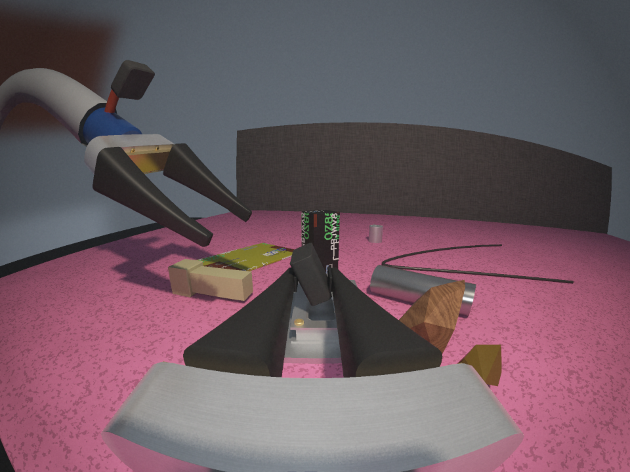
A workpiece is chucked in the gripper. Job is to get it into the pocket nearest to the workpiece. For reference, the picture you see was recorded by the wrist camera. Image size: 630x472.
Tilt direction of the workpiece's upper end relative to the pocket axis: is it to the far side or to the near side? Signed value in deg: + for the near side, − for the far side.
3

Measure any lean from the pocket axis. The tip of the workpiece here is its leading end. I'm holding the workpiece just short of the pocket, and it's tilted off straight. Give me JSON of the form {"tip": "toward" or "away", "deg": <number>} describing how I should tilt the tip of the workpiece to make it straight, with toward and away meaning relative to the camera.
{"tip": "toward", "deg": 3}

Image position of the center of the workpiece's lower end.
(320, 292)

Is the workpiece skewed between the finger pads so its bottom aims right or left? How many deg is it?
24° right

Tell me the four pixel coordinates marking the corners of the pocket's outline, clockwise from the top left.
(309, 296), (332, 296), (336, 319), (308, 319)

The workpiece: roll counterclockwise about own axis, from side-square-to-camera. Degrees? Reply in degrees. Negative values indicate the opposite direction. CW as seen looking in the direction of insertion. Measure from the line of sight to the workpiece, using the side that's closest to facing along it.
-10

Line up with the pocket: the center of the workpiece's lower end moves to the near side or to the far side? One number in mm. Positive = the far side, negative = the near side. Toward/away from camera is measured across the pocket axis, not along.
-1.1

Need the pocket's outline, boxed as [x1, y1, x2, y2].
[308, 296, 336, 319]

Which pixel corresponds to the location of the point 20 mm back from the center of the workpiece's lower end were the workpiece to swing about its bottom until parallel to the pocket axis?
(321, 267)

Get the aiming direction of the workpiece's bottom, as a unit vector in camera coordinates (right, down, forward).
[0.41, 0.89, 0.22]

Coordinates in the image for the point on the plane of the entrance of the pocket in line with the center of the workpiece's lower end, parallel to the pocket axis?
(320, 306)

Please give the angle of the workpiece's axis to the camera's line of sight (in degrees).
65

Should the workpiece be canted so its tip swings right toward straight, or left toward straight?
Left

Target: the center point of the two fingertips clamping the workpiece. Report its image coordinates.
(313, 273)

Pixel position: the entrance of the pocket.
(321, 307)

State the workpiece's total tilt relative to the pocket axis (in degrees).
25
